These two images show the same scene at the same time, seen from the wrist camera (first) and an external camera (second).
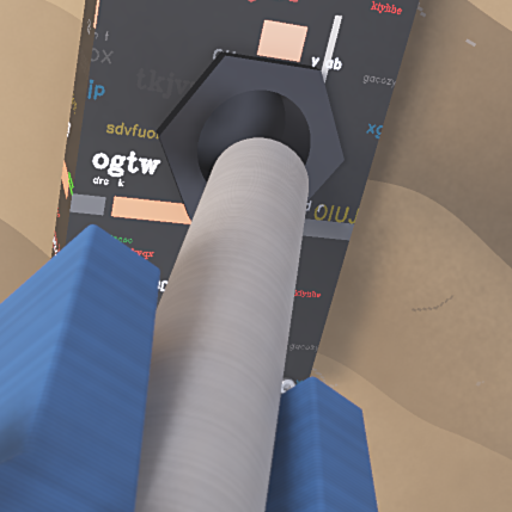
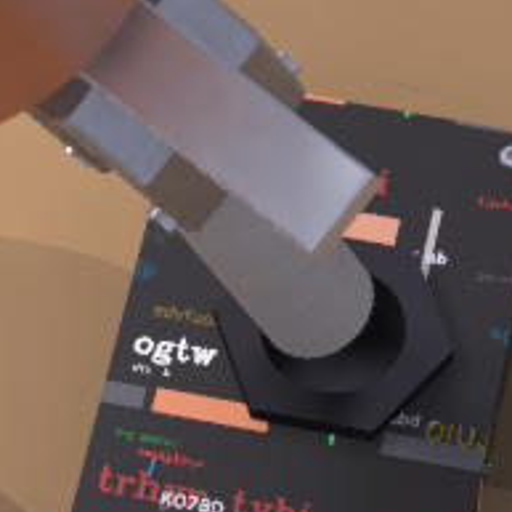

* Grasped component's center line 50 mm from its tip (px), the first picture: [223, 321]
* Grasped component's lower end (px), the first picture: [259, 185]
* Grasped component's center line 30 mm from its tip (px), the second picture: [245, 215]
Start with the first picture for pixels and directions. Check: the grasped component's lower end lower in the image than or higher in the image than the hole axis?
Lower
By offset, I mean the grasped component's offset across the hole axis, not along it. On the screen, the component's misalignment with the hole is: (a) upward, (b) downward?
(b) downward
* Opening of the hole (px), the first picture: [254, 148]
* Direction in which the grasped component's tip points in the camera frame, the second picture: [0.42, 0.42, 0.80]
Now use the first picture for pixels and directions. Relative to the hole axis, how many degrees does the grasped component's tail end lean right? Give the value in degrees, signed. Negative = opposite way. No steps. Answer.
-21.5
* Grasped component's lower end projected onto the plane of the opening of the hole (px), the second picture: [317, 344]
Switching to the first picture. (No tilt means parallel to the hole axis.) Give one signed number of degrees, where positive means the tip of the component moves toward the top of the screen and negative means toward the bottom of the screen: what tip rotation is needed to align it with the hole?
-1.7
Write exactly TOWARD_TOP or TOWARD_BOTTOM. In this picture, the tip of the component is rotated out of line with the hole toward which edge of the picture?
TOWARD_TOP
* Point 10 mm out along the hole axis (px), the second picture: [333, 296]
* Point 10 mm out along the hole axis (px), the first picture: [268, 165]
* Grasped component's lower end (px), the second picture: [318, 304]
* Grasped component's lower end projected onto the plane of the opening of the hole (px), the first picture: [242, 163]
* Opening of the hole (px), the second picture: [333, 328]
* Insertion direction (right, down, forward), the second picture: [0.06, 0.47, 0.88]
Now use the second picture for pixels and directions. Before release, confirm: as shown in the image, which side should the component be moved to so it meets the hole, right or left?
Right
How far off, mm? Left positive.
2 mm
